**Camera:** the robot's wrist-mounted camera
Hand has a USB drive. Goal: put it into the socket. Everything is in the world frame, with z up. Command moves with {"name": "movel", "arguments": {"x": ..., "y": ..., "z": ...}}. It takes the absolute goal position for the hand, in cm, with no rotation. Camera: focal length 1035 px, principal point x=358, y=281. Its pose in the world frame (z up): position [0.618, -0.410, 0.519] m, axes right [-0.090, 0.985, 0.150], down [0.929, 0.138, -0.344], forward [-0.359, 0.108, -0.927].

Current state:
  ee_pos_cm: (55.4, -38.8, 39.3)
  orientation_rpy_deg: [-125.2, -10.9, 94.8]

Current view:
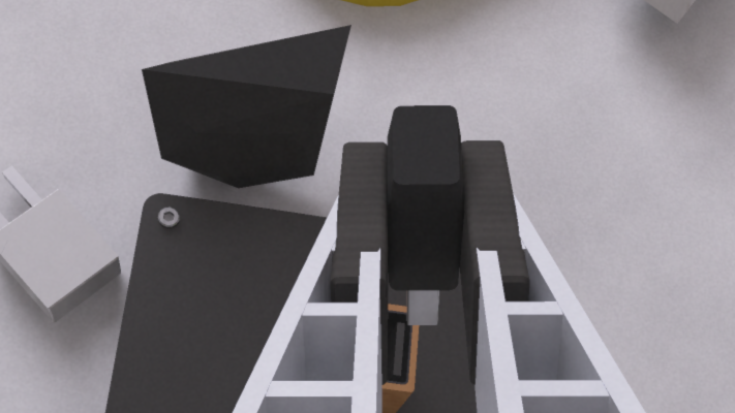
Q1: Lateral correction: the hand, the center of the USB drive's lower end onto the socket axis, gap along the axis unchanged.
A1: {"name": "movel", "arguments": {"x": 55.5, "y": -38.7, "z": 39.3}}
